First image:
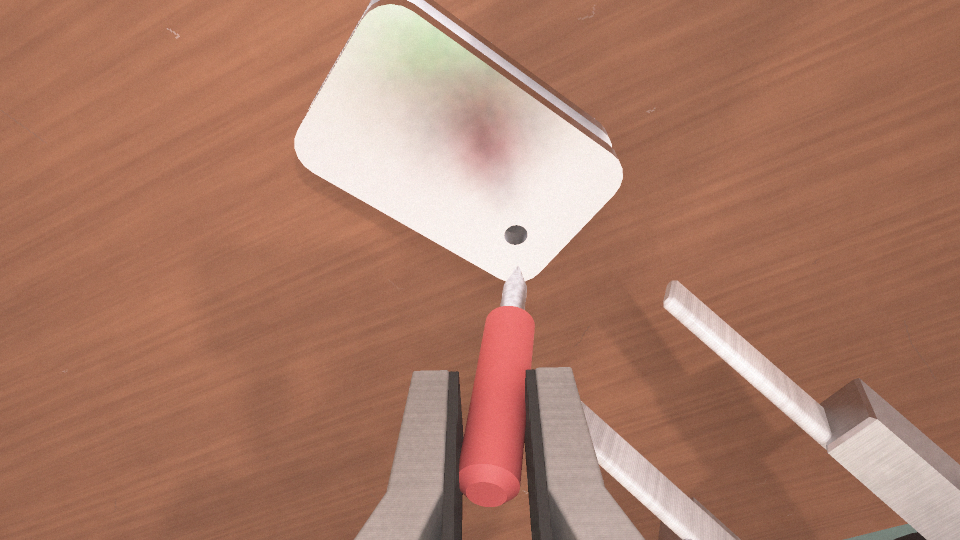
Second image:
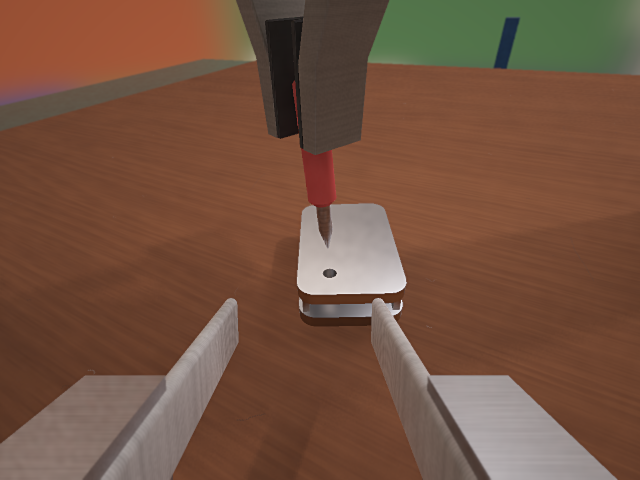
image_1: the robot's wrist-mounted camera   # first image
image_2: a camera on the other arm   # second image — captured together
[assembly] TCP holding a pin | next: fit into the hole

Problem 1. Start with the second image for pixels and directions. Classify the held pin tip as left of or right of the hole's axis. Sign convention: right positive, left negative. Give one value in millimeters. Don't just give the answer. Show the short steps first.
Tip at (327, 247), hole at (329, 273)
Gap along the axis ≈ 13.8 mm
Pushed straight in, it lands at (328, 273)
Its miss has a component of 1.3 px left
Scale that way ≈ 2.3 px/mm
Offset = 1.3 / 2.3 = 0.6 mm
=> -0.6
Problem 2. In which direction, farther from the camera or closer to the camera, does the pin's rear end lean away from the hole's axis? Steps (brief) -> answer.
If it were straight, the pin would be seen about 53° from end-on
It's seen about 60° from end-on
Its rear end leans 60 - 53 = 7° farther from the camera, so its tip points closer to the camera
=> Farther
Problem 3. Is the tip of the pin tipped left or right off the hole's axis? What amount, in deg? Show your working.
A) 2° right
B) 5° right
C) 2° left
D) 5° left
Tip at (327, 247)
30 mm back along its center line: (319, 177)
If it were straight, that would be at (326, 181)
The difference has a component of 7.0 px left
At about 2.75 px/mm, that's 7.0 / 2.75 = 2.5 mm
Its rear end leans asin(2.5 / 30) = 5° that way, so its tip points right
=> B
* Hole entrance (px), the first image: (515, 235)
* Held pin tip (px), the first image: (518, 267)
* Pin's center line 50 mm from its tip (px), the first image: (495, 427)
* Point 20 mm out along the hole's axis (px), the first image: (521, 281)
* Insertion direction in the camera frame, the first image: [-0.02, -0.60, 0.80]
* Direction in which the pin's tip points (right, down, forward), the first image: [0.13, -0.59, 0.80]
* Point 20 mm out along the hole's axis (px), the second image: (329, 235)
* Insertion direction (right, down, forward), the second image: [0.04, 0.80, 0.60]
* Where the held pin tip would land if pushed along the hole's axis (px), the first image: (514, 236)
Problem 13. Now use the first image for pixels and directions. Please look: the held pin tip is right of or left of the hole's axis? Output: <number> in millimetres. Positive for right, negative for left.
-0.4
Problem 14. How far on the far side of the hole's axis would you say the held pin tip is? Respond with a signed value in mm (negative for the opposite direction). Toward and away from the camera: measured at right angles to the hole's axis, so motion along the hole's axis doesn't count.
0.4
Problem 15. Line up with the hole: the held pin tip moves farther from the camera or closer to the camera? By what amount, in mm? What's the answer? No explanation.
Closer, 0.4 mm
